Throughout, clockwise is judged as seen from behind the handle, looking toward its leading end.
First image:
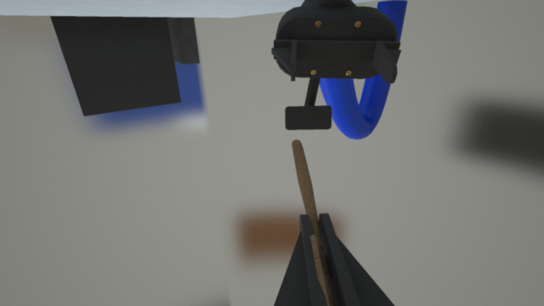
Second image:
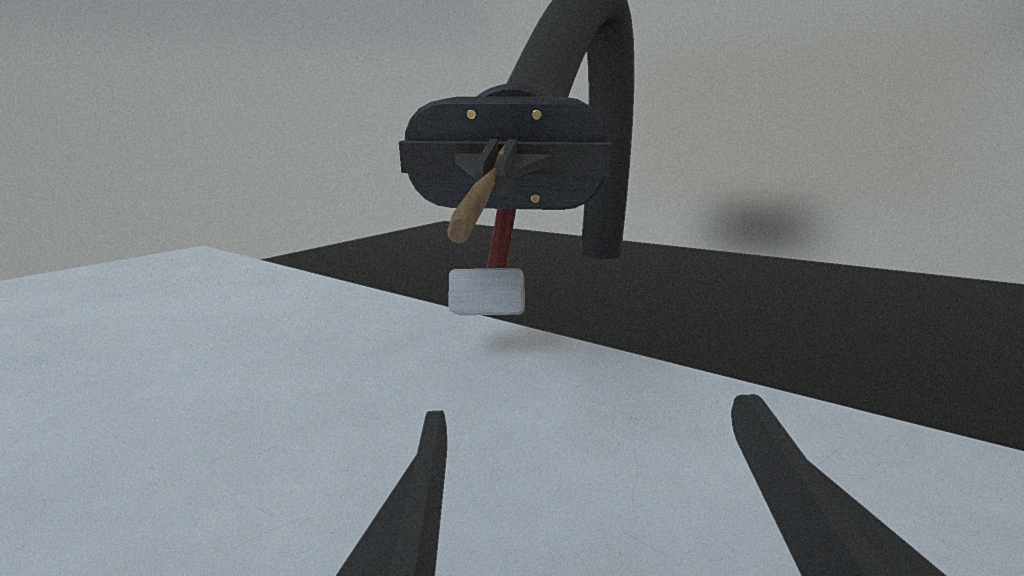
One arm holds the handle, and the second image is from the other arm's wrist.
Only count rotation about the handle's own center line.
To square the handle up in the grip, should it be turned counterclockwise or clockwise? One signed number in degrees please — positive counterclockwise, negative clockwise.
-19
